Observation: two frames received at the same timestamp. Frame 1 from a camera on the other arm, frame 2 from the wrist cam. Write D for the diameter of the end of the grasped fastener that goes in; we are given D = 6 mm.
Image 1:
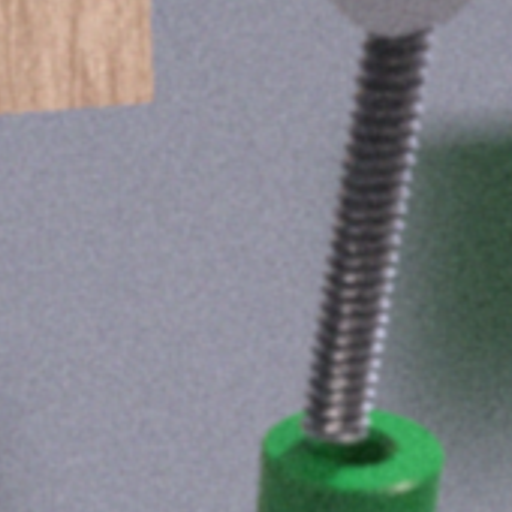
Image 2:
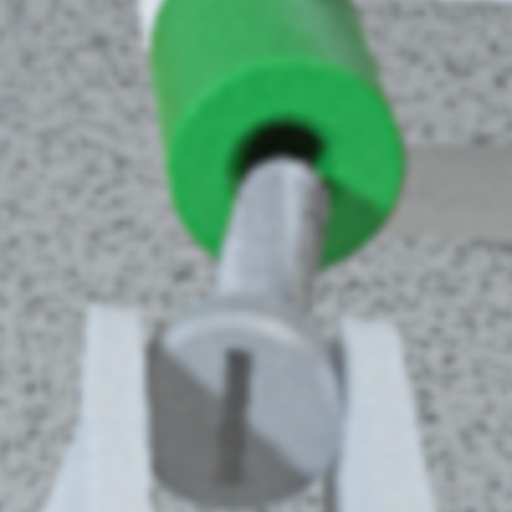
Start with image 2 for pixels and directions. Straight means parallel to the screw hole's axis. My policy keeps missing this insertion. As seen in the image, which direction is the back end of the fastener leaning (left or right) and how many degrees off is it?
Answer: Left, 7 degrees
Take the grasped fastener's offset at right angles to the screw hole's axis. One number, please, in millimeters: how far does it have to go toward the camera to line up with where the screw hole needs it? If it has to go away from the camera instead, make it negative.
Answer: +2 mm
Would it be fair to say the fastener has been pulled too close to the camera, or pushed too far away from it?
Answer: pushed
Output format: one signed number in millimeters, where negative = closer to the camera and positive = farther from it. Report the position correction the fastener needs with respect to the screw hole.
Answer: -2
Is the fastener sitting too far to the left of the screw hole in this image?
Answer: Yes
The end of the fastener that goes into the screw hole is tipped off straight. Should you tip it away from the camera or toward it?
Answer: toward
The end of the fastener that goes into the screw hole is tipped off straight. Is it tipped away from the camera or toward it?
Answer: away
